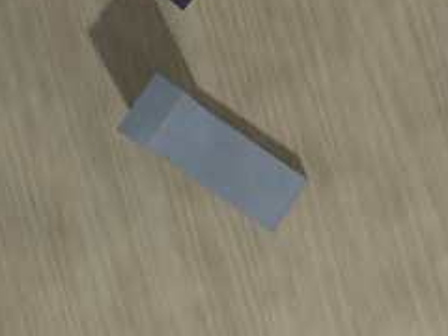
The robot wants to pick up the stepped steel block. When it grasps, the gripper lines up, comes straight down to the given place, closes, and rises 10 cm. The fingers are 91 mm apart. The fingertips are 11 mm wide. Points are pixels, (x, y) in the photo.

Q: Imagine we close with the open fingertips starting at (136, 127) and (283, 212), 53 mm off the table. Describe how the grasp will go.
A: A finger hits the stepped steel block on the way in.
